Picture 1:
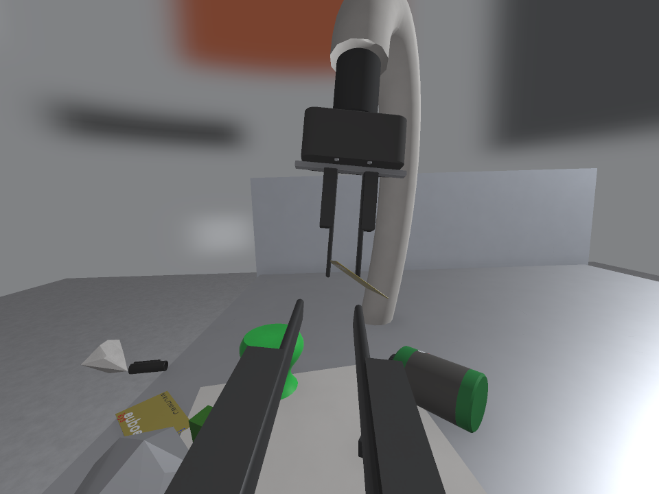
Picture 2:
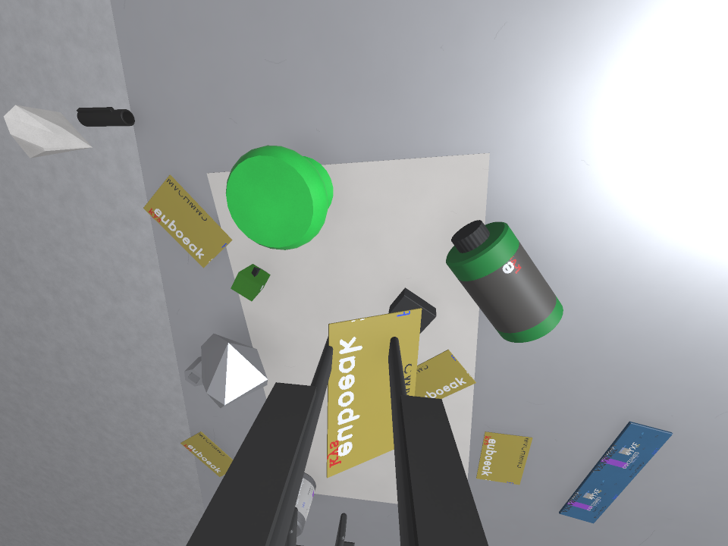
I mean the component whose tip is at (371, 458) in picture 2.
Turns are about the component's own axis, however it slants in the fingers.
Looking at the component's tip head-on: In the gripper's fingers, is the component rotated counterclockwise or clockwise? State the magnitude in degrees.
clockwise, 31°
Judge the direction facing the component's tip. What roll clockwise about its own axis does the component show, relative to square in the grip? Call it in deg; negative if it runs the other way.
31
